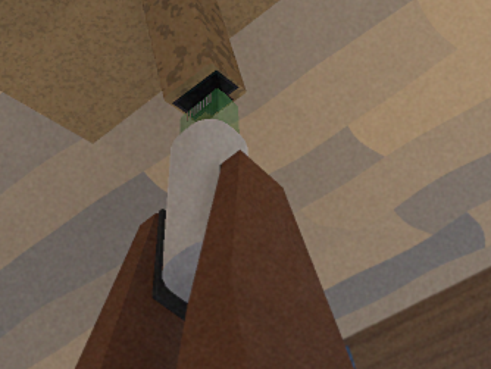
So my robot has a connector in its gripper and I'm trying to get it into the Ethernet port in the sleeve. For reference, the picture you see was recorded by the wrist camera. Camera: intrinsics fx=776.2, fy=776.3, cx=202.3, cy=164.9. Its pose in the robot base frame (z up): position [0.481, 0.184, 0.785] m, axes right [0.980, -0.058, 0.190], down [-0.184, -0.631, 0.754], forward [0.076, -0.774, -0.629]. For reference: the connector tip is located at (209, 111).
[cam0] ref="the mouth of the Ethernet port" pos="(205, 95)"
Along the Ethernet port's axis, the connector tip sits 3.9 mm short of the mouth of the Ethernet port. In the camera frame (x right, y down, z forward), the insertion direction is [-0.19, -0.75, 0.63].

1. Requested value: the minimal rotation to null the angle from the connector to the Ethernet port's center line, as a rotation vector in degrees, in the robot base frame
[15, 10, 0]
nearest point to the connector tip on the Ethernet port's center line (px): (208, 107)
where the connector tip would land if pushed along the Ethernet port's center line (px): (205, 99)

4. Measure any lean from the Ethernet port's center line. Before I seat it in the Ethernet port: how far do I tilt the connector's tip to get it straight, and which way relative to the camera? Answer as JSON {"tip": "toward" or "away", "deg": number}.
{"tip": "toward", "deg": 15.9}

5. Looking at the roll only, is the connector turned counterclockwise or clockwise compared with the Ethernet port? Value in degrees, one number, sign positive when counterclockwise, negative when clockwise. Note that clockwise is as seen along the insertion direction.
+2.4

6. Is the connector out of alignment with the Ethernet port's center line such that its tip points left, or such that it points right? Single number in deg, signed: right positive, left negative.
+8.2

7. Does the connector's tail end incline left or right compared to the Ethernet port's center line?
left

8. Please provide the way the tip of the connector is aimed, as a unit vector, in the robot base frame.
[0.18, -0.25, -0.95]

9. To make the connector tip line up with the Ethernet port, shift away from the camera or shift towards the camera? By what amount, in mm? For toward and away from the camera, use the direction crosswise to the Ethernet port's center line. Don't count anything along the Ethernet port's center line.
1 mm towards
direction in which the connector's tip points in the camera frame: [0.01, -0.59, 0.81]
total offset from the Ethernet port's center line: 1 mm
